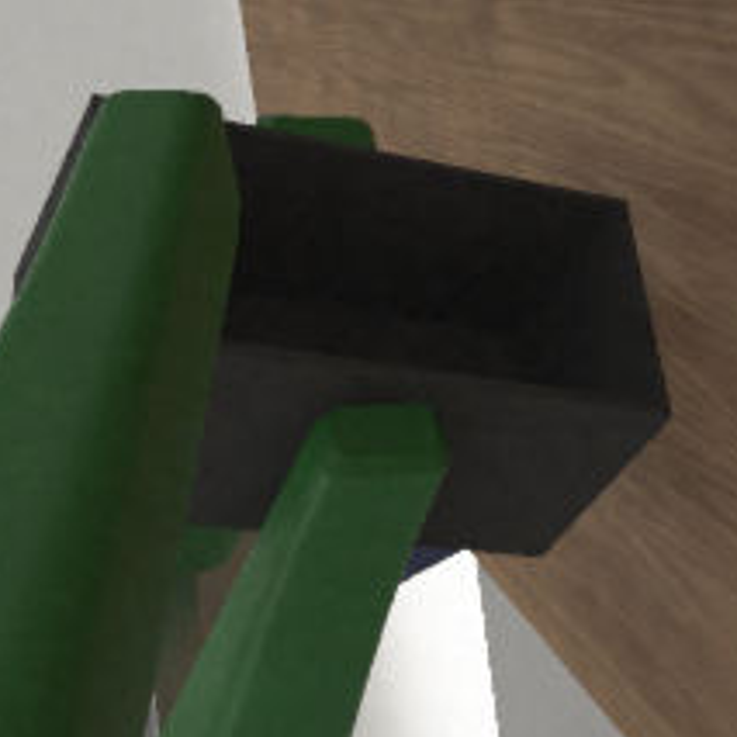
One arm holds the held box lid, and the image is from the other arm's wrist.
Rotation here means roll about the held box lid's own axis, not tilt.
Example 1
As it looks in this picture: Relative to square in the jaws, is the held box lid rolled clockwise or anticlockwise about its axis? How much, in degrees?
6 degrees clockwise
